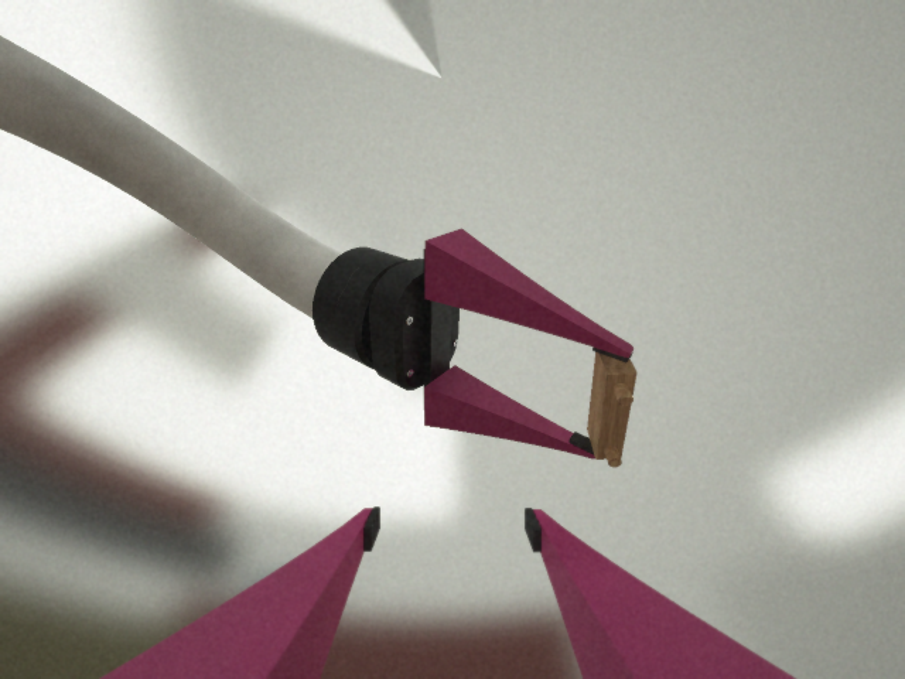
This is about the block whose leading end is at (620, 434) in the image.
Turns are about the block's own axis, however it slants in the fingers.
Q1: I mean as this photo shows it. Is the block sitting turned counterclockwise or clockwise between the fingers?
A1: counterclockwise
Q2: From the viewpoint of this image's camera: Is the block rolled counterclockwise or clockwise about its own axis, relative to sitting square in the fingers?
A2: counterclockwise
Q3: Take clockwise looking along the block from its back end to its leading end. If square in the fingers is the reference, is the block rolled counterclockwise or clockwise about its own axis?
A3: clockwise
